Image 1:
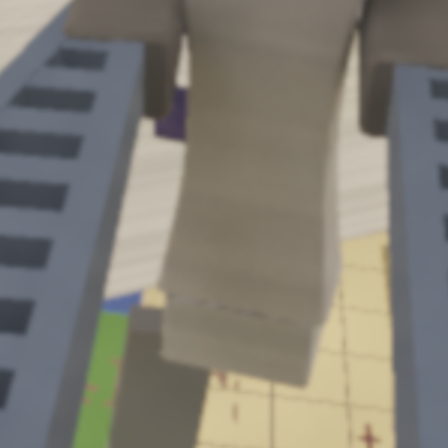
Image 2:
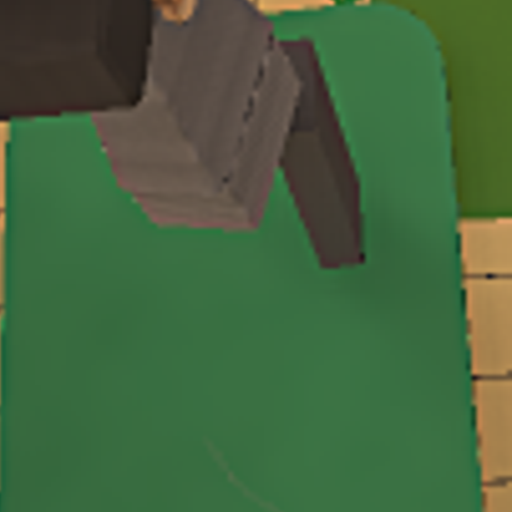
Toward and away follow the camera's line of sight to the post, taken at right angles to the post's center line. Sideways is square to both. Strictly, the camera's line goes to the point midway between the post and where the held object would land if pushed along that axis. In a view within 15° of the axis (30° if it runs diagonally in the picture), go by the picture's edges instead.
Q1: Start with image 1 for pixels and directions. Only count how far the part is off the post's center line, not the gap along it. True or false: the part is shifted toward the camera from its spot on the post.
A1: True
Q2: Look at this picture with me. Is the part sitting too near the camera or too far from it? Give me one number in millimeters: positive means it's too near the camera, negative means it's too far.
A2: +3.9 mm
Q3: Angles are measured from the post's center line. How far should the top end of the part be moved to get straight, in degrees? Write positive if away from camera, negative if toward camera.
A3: +7.8°
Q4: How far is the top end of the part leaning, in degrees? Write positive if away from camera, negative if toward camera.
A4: -7.8°
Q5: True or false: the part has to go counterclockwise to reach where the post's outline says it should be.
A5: True.
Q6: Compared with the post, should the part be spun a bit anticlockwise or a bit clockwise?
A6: anticlockwise
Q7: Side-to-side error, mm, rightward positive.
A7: 7.1 mm
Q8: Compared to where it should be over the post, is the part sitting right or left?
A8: right
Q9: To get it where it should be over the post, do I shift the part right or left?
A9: left
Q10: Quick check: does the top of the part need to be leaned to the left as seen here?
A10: No.
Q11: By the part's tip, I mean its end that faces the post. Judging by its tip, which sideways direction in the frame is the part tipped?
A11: Right
